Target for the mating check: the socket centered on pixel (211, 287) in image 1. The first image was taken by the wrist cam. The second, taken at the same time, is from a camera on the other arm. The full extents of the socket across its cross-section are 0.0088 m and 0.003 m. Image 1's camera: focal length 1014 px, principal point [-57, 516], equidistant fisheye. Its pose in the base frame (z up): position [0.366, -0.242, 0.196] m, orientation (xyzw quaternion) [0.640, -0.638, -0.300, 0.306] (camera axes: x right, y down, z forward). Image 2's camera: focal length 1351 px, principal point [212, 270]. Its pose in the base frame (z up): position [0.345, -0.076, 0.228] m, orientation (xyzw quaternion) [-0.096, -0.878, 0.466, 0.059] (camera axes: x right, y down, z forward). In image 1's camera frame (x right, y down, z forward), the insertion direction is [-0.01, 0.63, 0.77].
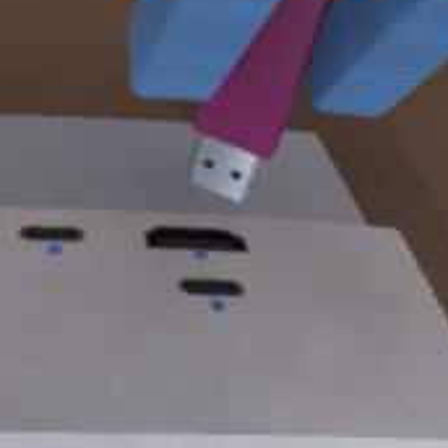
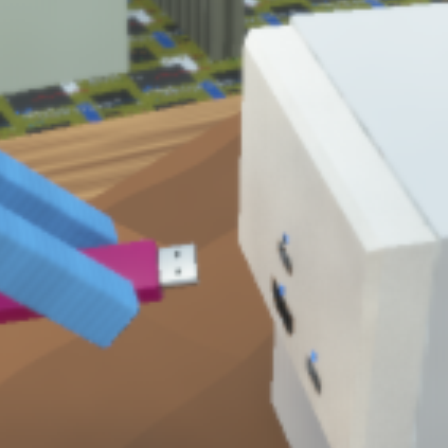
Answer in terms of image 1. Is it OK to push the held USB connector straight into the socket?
Not yet. Tilt the held USB connector's tail end 8° left and 14° closer to the camera, pivoting on its tip. Twist it 27° counterclockwise, as seen from its tail end. Move the held USB connector 2.1 mm right and 4.2 mm farther from the camera. Then guide it straight in.
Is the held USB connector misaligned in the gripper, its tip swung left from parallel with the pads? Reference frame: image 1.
Yes
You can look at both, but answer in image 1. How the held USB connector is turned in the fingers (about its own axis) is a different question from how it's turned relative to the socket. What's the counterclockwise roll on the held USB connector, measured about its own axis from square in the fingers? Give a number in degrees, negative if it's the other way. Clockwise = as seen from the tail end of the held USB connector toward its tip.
-26
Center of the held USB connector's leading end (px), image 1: [215, 191]
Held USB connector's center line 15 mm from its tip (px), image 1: [255, 82]
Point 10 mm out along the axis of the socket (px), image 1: [224, 228]
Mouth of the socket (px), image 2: [285, 257]
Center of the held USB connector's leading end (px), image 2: [196, 264]
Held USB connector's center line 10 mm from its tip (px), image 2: [143, 271]
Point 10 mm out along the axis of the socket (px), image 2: [233, 263]
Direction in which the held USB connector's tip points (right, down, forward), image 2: [0.99, -0.14, -0.08]
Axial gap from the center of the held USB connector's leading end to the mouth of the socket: 17.9 mm
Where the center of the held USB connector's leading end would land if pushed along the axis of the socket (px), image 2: [290, 253]
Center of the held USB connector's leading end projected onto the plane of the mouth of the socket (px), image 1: [192, 301]
